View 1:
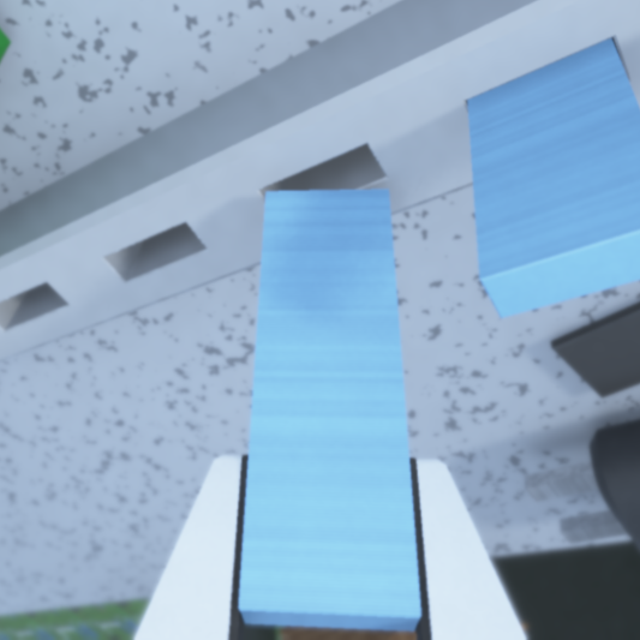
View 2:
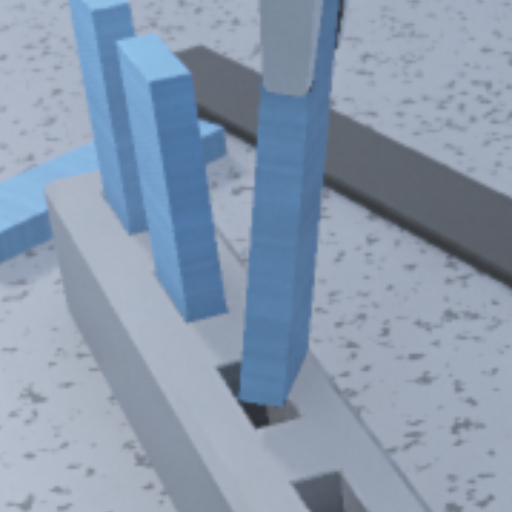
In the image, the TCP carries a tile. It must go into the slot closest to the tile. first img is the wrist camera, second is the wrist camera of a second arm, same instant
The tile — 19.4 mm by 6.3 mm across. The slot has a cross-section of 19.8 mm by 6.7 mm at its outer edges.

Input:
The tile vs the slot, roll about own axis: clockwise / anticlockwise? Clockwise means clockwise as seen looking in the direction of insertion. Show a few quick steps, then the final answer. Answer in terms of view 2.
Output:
Across its tip, its midline runs from x=253, y=372 to x=295, y=379
Matched to the slot, that would run from x=253, y=377 to x=295, y=374
So it's rolled about 29° clockwise
Final answer: Clockwise
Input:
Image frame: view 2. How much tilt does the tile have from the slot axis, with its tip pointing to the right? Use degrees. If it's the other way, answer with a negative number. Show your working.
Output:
Tip at x=274, y=376
30 mm back along its center line: x=290, y=174
If it were straight, that would be at x=247, y=180
The difference has a component of 43.5 px to the right
At about 7.43 px/mm, that's 43.5 / 7.43 = 5.9 mm
Its tail end leans asin(5.9 / 30) = 11° that way, so its tip points to the left
Final answer: -11
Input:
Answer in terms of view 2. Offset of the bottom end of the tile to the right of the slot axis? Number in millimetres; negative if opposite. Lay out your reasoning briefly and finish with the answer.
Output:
Tip at x=274, y=376, slot at x=257, y=390
Gap along the axis ≈ 1.7 mm
Pushed straight in, it lands at x=275, y=386
Its miss has a component of 18.3 px to the right
Scale that way ≈ 6.98 px/mm
Offset = 18.3 / 6.98 = 2.6 mm
Final answer: 2.6
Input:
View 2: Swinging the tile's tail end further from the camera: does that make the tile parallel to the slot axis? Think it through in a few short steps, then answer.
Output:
If it were straight, the tile would be seen about 61° from end-on
It's seen about 65° from end-on
Its tail end leans 65 - 61 = 4° further from the camera, so its tip points nearer to the camera
Final answer: No
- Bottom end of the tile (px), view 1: x=326, y=203
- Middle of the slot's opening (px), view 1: x=320, y=184
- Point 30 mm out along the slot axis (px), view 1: x=296, y=313
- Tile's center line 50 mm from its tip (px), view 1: x=328, y=501
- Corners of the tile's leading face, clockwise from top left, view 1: x=265, y=190, x=388, y=188, x=386, y=215, x=268, y=217
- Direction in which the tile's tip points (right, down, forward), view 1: [0.06, -0.80, 0.60]
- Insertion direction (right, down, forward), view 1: [0.18, -0.68, 0.71]
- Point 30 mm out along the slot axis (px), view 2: x=230, y=196
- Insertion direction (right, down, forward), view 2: [0.07, 0.82, 0.57]
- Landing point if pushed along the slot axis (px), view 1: x=328, y=197
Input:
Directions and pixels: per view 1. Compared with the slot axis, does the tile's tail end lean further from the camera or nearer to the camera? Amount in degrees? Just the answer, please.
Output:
Further, 9 deg
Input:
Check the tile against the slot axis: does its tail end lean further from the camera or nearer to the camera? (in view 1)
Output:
Further
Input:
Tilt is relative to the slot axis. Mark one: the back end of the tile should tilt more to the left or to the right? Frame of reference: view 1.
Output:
left
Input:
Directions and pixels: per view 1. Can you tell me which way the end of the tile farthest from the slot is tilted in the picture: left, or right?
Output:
Right
